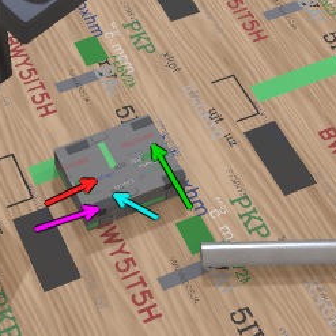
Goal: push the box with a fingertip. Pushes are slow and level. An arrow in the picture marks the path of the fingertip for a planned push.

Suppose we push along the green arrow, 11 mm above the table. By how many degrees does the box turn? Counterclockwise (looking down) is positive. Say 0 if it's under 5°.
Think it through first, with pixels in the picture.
The push goes from (189, 207) to (154, 146).
In the picture, it goes mostly up.
The center of mass is at (119, 170).
The push's line passes right of the center of mass.
Pushing up, right of the center of mass, turns it counterclockwise.
Answer: 46
